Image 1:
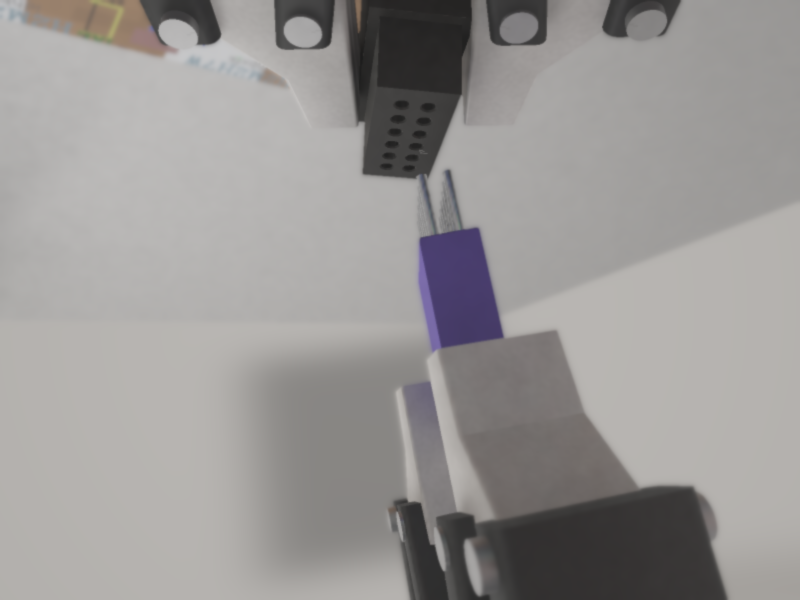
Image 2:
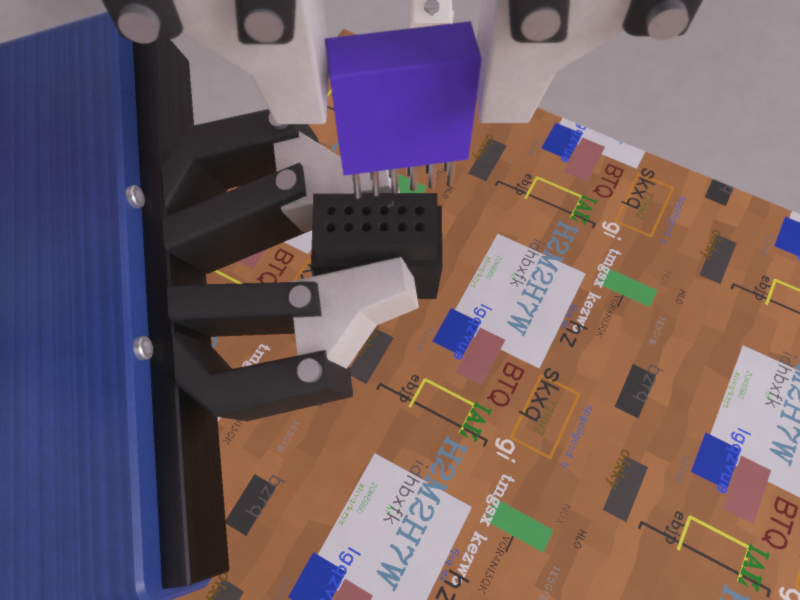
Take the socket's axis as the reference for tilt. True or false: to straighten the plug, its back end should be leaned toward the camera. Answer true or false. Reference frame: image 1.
true
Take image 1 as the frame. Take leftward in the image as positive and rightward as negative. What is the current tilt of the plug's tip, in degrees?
12°
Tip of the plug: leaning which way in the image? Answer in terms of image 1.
Left
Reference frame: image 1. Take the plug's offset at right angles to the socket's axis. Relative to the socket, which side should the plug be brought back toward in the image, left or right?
Left
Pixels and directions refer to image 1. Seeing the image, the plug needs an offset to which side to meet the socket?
The left
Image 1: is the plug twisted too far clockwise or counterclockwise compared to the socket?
counterclockwise
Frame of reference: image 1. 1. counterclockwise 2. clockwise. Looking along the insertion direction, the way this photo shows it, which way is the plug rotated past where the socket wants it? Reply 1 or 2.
1
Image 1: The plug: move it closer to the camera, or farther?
Closer
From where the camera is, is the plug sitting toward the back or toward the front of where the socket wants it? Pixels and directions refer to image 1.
back
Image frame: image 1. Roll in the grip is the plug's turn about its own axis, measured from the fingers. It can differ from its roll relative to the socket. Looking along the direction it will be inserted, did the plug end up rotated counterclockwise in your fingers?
Yes
